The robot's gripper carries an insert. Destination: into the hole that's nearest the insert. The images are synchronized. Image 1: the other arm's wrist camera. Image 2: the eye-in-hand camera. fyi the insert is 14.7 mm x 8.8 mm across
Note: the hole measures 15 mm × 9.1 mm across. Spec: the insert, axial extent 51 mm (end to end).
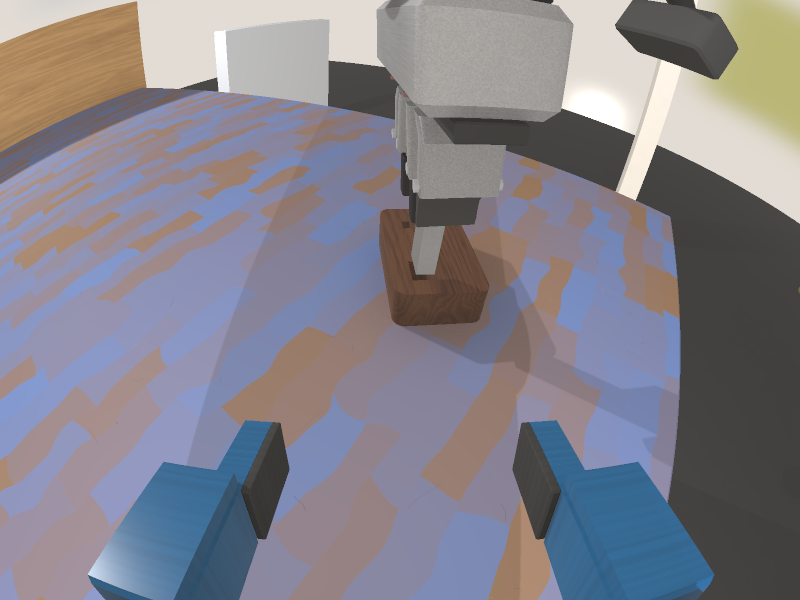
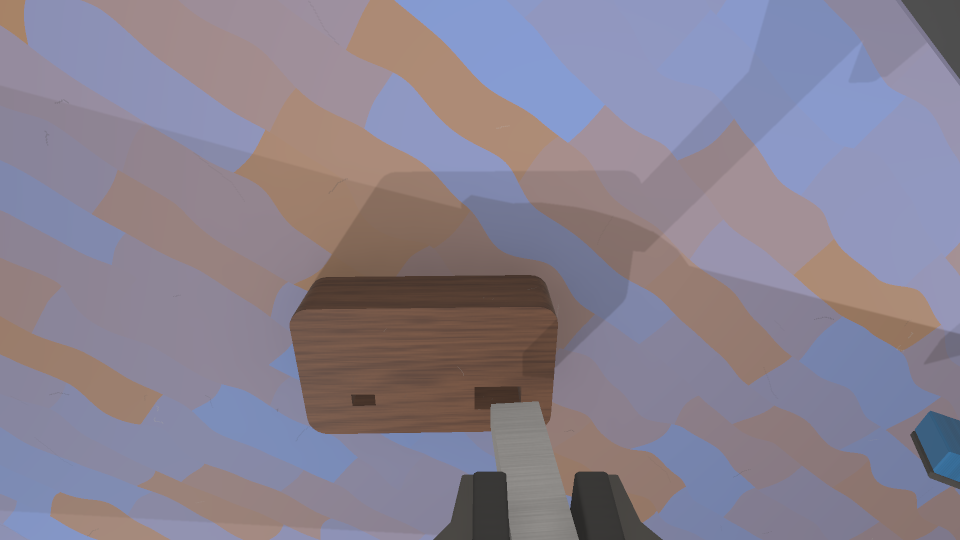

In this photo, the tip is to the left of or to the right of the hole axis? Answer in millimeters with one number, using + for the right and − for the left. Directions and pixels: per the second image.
+4.6
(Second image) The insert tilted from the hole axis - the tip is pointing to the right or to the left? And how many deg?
4° left
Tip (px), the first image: (422, 264)
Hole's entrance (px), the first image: (419, 270)
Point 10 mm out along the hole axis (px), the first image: (421, 254)
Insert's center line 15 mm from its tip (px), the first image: (427, 239)
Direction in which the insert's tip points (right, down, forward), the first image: [-0.11, 0.68, 0.73]
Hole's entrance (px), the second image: (497, 398)
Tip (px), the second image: (514, 414)
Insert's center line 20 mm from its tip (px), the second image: (525, 463)
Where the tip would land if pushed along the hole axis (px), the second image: (512, 397)
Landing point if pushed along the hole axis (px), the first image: (420, 276)
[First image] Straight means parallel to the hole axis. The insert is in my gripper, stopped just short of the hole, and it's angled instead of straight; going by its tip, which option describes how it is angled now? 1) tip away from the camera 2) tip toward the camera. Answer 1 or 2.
1
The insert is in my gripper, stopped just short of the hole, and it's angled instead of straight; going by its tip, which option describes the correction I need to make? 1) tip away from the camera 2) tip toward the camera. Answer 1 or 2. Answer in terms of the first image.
2
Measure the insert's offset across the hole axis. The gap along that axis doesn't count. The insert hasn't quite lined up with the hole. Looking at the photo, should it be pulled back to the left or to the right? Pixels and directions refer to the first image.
It should be pulled back to the left.
